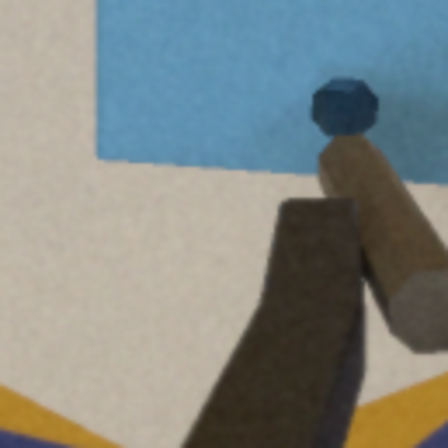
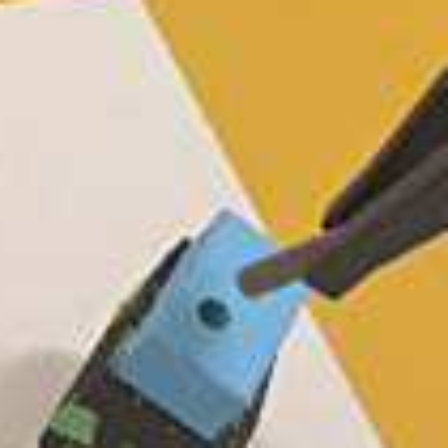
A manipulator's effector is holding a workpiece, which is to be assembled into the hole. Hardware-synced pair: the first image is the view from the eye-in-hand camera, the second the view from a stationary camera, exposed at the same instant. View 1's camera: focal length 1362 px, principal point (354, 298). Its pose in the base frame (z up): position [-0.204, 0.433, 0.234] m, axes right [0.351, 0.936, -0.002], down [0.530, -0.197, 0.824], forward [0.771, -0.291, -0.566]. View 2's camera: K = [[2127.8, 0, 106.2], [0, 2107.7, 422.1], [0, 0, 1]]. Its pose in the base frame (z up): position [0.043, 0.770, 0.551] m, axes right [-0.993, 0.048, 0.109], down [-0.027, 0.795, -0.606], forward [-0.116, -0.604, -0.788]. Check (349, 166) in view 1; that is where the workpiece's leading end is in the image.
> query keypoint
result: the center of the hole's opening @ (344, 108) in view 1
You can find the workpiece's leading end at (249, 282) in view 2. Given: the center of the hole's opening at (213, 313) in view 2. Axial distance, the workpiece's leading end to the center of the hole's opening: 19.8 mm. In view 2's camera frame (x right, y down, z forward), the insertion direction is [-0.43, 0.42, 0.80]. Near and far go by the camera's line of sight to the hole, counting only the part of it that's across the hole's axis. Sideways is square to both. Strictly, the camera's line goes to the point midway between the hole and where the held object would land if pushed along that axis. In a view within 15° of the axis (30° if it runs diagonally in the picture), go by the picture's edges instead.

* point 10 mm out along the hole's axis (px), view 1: (346, 139)
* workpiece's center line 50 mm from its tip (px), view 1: (419, 287)
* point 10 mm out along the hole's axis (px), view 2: (230, 297)
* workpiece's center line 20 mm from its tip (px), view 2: (295, 263)
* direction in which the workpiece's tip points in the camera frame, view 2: [-0.57, 0.21, 0.79]
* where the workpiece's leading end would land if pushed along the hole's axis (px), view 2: (215, 315)
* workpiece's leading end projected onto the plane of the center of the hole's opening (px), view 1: (345, 104)

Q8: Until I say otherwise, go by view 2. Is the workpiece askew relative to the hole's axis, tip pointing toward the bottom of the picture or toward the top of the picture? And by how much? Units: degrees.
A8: up, 15°

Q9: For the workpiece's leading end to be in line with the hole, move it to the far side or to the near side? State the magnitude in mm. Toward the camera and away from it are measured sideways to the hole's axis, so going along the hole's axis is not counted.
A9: near side, 0.2 mm

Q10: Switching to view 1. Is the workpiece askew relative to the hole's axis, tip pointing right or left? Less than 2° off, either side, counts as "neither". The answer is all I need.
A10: left

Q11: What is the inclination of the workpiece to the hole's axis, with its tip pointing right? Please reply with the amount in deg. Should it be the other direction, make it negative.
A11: -8
